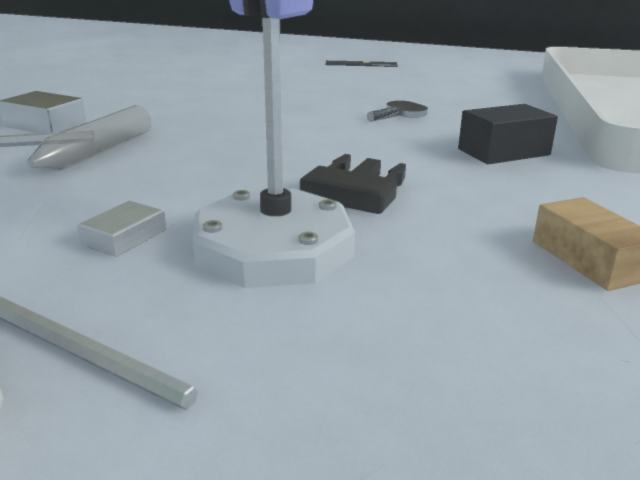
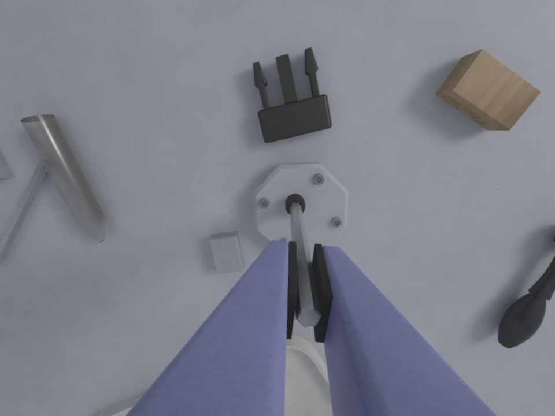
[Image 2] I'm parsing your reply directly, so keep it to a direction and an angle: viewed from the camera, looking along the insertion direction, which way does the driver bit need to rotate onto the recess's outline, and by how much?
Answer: counterclockwise 15°

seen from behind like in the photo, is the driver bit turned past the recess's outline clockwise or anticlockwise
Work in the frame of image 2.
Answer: clockwise
